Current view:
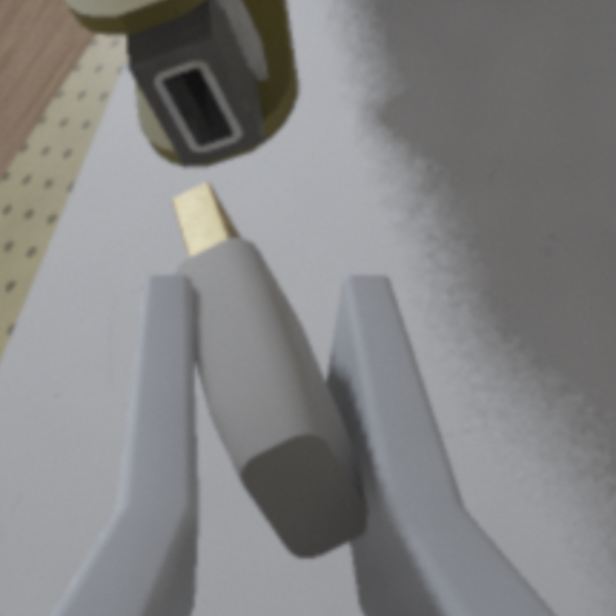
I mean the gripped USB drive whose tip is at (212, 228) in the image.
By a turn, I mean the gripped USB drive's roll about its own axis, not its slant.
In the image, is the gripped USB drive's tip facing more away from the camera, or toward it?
Away
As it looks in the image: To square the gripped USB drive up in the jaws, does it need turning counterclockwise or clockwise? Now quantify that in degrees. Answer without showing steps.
26° clockwise
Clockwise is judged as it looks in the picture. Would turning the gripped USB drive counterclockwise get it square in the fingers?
No
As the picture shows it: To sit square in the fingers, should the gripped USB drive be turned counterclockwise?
No
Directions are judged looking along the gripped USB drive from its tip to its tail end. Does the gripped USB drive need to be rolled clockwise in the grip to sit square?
No
